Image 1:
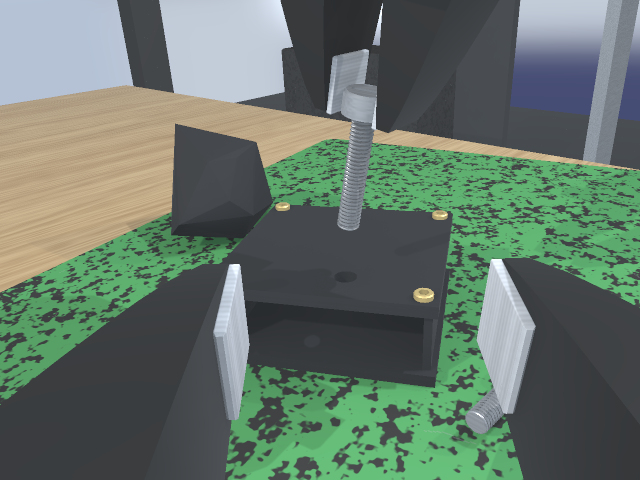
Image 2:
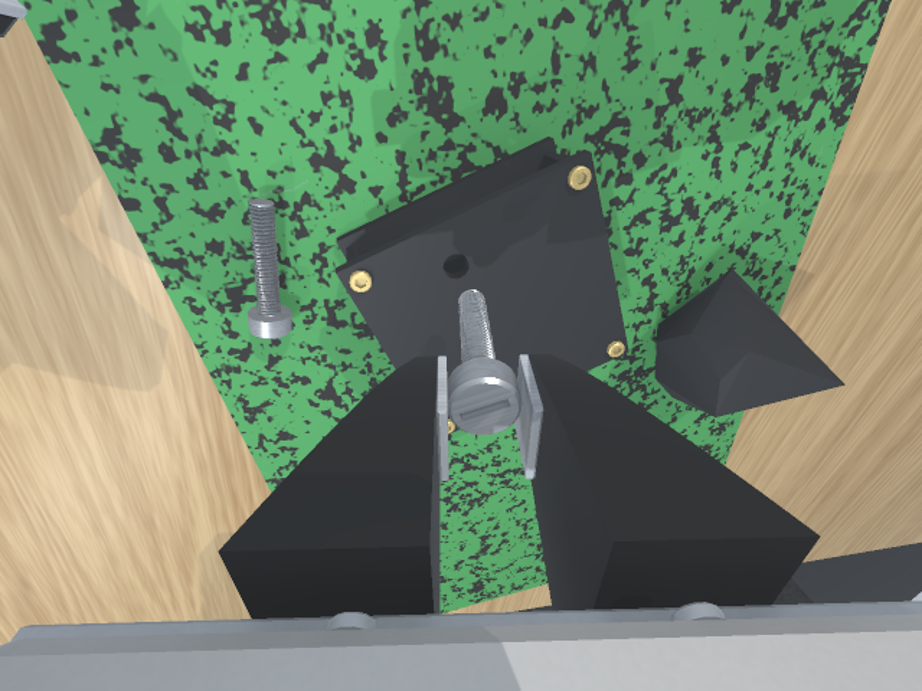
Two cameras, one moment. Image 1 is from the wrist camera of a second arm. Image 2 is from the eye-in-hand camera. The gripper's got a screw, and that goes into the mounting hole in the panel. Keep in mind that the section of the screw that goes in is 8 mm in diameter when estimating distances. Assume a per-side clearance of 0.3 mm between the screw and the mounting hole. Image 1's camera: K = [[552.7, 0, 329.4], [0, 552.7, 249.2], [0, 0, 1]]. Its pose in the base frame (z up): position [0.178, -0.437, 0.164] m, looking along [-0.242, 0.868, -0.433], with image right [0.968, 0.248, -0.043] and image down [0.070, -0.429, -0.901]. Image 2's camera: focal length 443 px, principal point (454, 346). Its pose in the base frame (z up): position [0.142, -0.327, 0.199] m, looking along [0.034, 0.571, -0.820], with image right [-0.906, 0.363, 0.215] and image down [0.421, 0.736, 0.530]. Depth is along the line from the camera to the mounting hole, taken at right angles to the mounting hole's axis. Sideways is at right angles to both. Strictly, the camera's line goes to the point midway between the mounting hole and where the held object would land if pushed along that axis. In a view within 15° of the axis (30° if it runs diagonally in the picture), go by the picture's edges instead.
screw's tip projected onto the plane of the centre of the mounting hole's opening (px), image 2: (457, 274)
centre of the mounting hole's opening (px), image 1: (345, 276)
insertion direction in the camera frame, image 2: [-0.22, -0.53, 0.82]
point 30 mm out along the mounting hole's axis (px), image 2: (480, 309)
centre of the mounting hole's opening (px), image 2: (456, 266)
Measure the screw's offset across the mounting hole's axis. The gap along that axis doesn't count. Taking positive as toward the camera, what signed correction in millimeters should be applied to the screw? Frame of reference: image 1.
+3 mm
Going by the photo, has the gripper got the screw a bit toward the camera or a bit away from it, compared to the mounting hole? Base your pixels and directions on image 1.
A bit away from the camera, 3 mm.
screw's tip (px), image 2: (471, 301)
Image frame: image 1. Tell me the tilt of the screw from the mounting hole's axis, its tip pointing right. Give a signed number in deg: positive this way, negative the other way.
-9
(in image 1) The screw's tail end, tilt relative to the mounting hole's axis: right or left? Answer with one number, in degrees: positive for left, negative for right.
-9
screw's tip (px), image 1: (348, 225)
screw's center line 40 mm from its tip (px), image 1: (364, 116)
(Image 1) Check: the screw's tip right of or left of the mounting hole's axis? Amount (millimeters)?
right, 1 mm
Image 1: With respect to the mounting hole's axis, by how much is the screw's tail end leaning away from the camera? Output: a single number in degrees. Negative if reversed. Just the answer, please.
-7
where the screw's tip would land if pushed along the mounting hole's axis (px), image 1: (349, 273)
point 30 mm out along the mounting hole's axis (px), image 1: (342, 200)
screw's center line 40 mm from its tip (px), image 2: (481, 384)
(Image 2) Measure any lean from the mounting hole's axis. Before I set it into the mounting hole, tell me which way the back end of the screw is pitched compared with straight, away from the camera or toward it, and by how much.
Toward the camera by 5°
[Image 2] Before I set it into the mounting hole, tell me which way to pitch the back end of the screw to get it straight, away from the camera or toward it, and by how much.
Away from the camera by 5°
